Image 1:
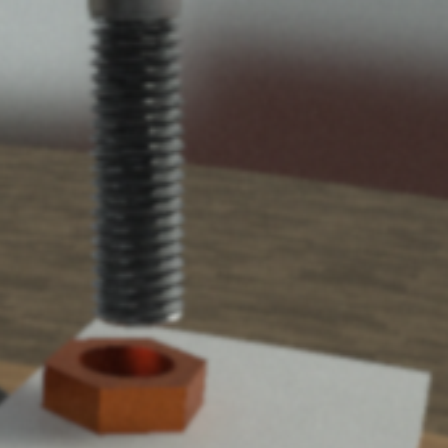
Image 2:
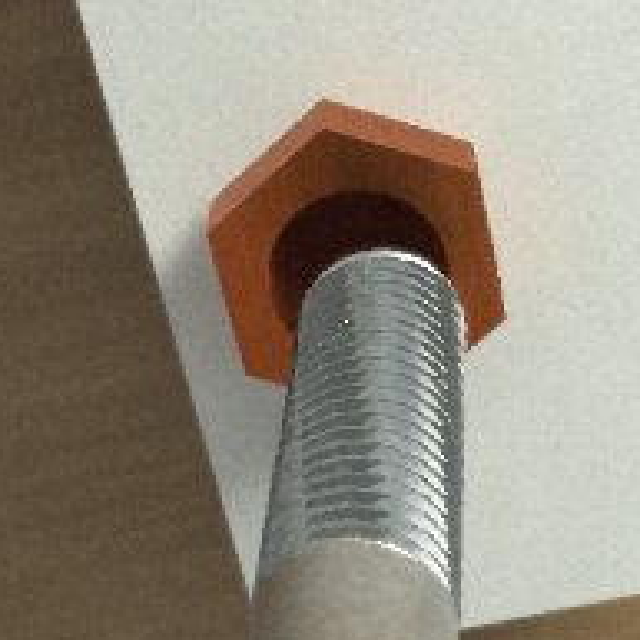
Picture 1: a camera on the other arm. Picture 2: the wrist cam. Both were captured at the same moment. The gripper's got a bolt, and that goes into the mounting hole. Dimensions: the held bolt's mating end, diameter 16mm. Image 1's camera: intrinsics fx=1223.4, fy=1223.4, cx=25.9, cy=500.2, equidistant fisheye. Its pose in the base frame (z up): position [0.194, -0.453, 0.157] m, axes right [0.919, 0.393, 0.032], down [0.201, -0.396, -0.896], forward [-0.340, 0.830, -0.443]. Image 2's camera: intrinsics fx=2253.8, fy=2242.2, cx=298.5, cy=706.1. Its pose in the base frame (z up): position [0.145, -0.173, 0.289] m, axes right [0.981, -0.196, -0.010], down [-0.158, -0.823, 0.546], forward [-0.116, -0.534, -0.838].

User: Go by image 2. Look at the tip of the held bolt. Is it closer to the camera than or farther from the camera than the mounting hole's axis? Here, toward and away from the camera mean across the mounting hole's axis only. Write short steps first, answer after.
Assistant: Image 2: tip at (382, 324), mounting hole at (358, 276)
Image 1: tip at (138, 315), mounting hole at (126, 361)
Let g be the gap along the axis, d the offset away from image 2's camera, and s the offset to the right in image 2
s ≈ 2.1 mm
In image 2 it looks 4.4 mm out along the axis: 0.38 g + 0.93 d - 0.01 s = 4.4
In image 1 it looks 8.1 mm out along the axis: 0.94 g - 0.3 d - 0.14 s = 8.1
Solving: g = 9.2 mm, d = 1.0 mm
So: farther

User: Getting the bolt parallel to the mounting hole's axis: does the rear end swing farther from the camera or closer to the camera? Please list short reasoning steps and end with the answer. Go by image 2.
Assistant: Tip at (382, 324)
50 mm back along its center line: (355, 608)
If it were straight, that would be at (396, 592)
The difference has a component of 15.4 px farther from the camera
At about 11.44 px/mm, that's 15.4 / 11.44 = 1.3 mm
Its rear end leans asin(1.3 / 50) = 1° that way, so its tip points closer to the camera
So: closer

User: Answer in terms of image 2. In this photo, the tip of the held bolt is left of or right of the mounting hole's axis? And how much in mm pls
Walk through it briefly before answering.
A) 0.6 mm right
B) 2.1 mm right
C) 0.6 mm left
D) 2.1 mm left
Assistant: Tip at (382, 324), mounting hole at (358, 276)
Gap along the axis ≈ 9.3 mm
Pushed straight in, it lands at (380, 285)
Its miss has a component of 21.9 px right
Scale that way ≈ 10.34 px/mm
Offset = 21.9 / 10.34 = 2.1 mm
So: B

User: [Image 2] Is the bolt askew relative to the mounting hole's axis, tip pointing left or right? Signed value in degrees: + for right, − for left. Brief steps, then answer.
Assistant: Tip at (382, 324)
50 mm back along its center line: (355, 608)
If it were straight, that would be at (396, 592)
The difference has a component of 41.1 px left
At about 13.33 px/mm, that's 41.1 / 13.33 = 3.1 mm
Its rear end leans asin(3.1 / 50) = 4° that way, so its tip points right
So: 4
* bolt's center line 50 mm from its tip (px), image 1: (135, 28)
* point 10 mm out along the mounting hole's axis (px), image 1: (130, 308)
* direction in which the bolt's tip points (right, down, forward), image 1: [0.03, 0.90, 0.43]
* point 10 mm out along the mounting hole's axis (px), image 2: (359, 318)
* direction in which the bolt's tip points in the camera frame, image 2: [0.07, -0.57, 0.82]
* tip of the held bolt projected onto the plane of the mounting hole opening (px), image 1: (134, 365)

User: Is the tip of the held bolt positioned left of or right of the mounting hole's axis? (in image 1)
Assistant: right

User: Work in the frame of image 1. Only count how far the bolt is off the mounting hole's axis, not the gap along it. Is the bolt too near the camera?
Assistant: Yes

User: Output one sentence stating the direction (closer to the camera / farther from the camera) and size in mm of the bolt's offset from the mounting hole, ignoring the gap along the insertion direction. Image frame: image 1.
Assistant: The bolt is 1.8 mm closer to the camera.
